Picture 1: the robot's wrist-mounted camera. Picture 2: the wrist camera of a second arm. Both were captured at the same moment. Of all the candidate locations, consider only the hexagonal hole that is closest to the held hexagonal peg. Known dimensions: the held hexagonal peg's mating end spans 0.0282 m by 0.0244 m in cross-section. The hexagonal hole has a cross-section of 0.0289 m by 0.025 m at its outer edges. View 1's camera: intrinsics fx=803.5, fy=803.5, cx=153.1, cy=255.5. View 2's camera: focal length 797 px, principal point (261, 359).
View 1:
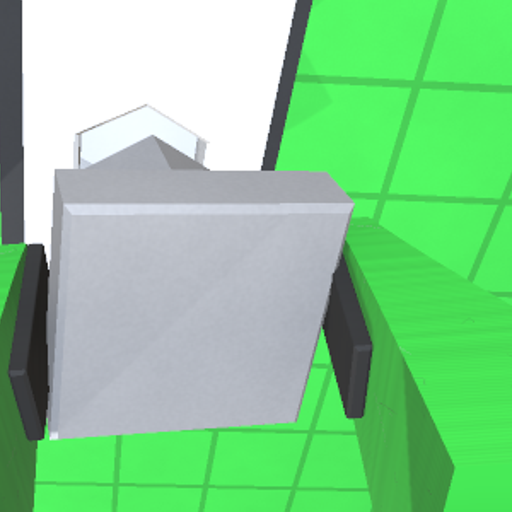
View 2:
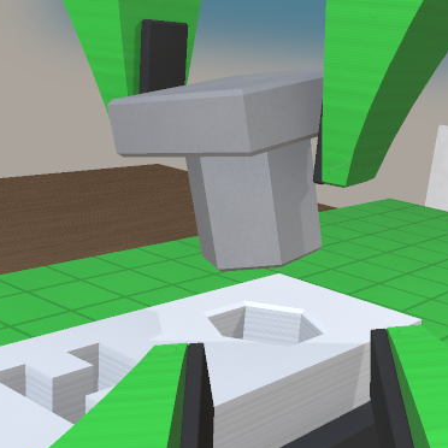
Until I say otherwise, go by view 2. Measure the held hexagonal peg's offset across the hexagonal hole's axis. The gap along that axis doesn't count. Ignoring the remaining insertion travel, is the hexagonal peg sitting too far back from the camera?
No.

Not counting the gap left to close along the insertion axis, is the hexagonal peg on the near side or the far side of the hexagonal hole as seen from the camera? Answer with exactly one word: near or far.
near

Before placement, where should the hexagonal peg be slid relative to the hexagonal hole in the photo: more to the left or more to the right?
It should be slid more to the right.

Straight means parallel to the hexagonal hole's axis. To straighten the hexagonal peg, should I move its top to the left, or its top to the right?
Top to the right

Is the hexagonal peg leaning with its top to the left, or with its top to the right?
Top to the left

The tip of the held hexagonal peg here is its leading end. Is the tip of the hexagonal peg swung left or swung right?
It's swung right.
